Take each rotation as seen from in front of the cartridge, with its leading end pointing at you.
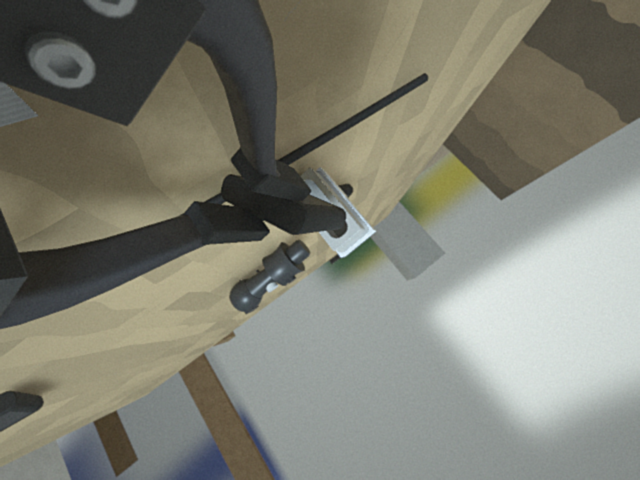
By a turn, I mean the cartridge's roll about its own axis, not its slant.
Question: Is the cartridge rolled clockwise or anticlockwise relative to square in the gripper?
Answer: clockwise
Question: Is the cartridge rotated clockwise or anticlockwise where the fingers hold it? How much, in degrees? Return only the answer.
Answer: 26 degrees clockwise
